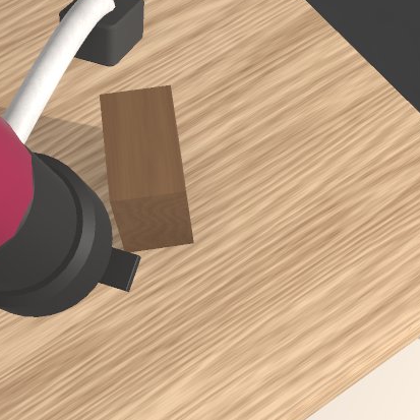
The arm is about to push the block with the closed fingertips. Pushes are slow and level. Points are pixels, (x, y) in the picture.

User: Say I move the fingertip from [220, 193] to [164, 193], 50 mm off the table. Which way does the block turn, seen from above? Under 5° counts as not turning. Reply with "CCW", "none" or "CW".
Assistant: CW
